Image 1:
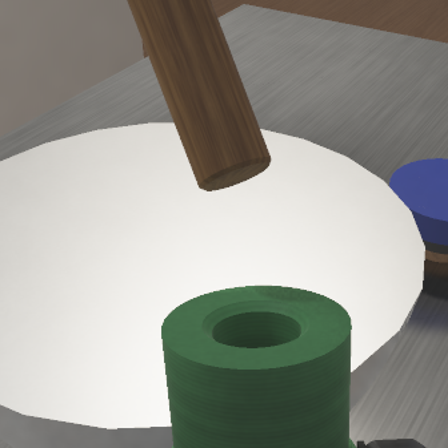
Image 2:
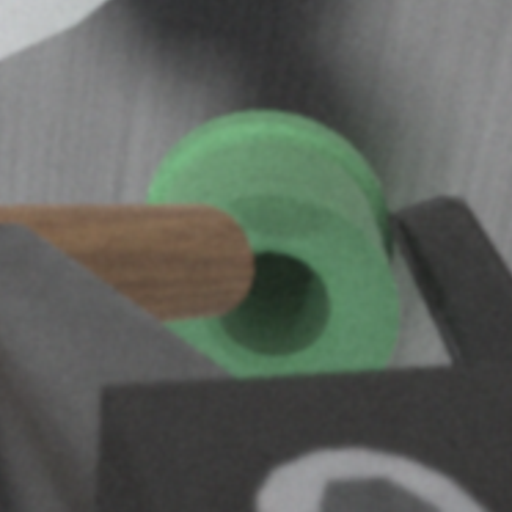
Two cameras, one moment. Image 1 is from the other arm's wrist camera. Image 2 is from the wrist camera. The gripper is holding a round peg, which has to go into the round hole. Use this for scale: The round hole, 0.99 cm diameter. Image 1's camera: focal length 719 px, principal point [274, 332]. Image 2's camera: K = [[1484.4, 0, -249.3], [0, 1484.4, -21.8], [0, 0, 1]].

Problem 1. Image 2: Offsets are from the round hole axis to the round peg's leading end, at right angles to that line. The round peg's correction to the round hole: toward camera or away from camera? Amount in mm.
Away from camera, 9.2 mm.
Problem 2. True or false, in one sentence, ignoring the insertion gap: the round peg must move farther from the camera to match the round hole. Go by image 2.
True, it must move farther from the camera.
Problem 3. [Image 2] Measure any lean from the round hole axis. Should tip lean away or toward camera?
toward
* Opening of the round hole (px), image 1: [256, 322]
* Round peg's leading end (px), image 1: [236, 177]
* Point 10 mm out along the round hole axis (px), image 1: [252, 235]
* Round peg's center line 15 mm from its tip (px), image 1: [189, 53]
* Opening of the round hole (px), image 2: [272, 308]
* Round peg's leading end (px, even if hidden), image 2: [203, 259]
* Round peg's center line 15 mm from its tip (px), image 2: [102, 265]
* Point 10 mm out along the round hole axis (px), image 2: [276, 354]
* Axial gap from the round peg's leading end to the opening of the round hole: 13.4 mm
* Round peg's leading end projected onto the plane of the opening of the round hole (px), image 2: [204, 207]
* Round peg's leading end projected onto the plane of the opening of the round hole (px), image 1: [242, 285]
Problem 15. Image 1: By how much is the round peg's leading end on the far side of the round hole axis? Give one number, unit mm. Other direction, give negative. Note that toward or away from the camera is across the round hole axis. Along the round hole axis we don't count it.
10.6
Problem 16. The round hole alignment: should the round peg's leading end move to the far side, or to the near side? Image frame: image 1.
Near side
